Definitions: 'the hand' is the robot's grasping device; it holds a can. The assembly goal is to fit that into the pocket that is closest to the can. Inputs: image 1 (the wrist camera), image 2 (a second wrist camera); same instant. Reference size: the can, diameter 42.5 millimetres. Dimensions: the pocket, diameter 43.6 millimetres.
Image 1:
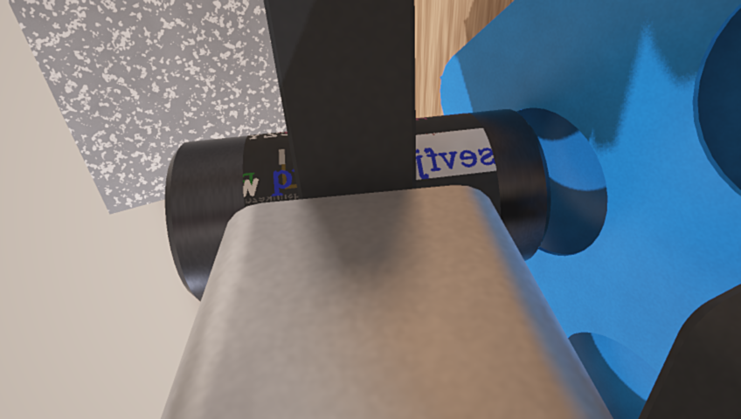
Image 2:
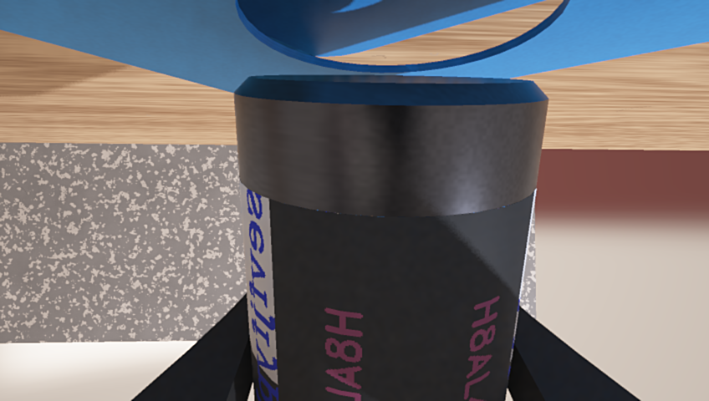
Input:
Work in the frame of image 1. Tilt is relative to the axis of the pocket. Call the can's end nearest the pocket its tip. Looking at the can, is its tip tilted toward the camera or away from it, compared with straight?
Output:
toward

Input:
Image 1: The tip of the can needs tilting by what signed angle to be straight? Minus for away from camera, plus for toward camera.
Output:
-15°

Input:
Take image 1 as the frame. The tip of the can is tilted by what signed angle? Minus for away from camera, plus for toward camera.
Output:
+15°

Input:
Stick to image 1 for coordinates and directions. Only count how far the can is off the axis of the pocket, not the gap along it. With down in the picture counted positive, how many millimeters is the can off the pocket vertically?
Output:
-1.9 mm

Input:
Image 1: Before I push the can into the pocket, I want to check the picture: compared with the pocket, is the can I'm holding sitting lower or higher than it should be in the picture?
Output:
higher

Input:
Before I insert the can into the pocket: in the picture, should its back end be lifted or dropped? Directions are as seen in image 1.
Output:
Dropped

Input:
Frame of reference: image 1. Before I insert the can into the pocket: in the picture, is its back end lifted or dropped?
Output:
Lifted

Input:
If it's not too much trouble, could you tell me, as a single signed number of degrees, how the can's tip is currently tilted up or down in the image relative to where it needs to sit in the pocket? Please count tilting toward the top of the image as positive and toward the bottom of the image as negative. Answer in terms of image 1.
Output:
-13°
